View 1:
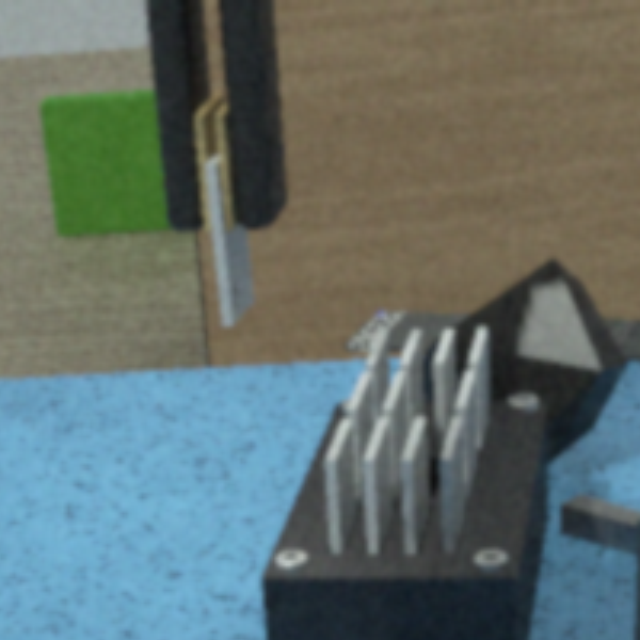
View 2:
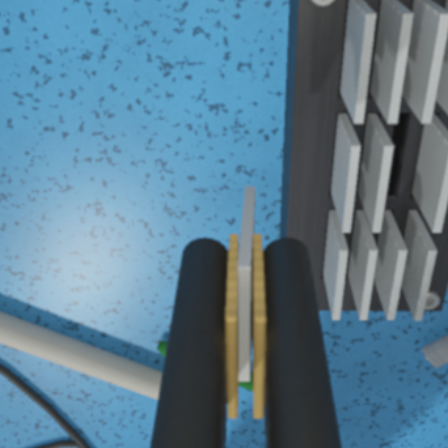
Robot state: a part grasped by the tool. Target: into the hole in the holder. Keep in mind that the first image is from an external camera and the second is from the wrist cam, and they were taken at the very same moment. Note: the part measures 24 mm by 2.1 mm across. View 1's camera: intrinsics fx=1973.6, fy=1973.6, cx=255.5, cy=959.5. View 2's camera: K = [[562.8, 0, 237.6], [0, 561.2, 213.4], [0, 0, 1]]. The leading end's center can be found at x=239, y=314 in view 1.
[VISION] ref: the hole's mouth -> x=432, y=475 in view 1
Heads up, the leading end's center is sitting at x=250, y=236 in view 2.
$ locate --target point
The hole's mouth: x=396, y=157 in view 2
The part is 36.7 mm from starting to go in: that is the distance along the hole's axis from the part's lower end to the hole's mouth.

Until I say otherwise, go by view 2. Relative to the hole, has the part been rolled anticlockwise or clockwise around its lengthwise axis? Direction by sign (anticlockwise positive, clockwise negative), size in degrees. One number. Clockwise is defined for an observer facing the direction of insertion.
0

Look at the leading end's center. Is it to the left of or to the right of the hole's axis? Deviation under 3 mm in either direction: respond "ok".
Left

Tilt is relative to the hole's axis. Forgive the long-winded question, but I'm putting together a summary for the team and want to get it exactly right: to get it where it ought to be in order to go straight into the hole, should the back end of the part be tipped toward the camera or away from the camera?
Away

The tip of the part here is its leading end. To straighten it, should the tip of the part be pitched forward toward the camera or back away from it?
The tip should be pitched forward toward the camera.

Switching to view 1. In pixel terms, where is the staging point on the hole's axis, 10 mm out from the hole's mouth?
x=431, y=431

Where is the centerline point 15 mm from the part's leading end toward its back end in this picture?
x=231, y=240

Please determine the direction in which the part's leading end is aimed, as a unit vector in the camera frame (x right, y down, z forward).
[0.10, 0.87, 0.49]

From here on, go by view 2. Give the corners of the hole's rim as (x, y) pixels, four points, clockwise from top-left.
x=397, y=114, x=408, y=114, x=394, y=196, x=385, y=196

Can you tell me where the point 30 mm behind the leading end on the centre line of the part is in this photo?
x=244, y=320

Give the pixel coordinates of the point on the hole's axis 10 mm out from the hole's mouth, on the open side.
x=405, y=174

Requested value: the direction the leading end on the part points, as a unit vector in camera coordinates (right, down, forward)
[0.05, -0.45, 0.89]

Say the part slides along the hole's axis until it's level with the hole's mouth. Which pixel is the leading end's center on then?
x=249, y=162

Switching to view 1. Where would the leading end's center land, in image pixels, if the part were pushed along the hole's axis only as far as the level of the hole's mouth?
x=253, y=479
